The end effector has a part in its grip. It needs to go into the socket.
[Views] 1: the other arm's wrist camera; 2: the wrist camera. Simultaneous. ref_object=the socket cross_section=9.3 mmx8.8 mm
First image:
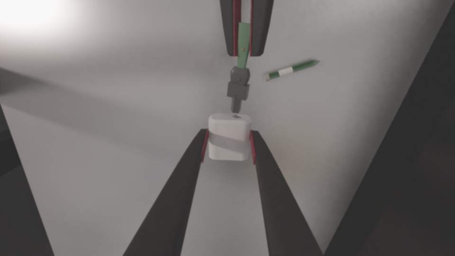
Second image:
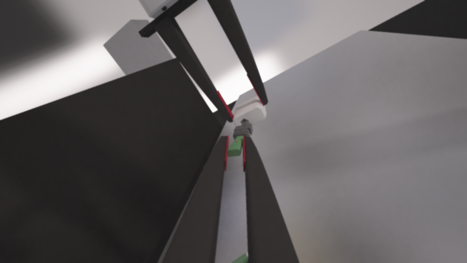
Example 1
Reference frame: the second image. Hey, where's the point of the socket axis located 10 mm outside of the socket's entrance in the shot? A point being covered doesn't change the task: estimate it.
(244, 126)
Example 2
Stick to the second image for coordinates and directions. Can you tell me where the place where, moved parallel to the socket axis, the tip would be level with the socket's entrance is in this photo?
(246, 122)
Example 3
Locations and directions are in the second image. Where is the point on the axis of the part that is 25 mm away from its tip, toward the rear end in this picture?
(242, 132)
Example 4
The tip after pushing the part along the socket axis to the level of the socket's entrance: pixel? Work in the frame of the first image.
(235, 115)
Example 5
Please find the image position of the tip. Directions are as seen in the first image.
(235, 111)
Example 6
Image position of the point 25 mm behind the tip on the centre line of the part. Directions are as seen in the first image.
(239, 82)
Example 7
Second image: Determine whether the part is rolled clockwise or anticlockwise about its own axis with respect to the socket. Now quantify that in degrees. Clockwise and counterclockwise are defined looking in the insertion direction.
Unclear from this view: somewhere between 33 degrees clockwise and 1 degree clockwise. A closer look or another angle would help.
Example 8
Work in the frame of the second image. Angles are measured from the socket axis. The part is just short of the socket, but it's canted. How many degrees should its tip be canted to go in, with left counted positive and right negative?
+7°
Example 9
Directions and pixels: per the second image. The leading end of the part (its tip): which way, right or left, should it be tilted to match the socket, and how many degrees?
Left, 7°
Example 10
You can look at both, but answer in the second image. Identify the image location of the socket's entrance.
(244, 122)
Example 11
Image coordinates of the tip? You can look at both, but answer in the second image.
(246, 124)
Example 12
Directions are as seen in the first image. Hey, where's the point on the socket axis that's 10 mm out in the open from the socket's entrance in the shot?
(238, 105)
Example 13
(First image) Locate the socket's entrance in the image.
(237, 116)
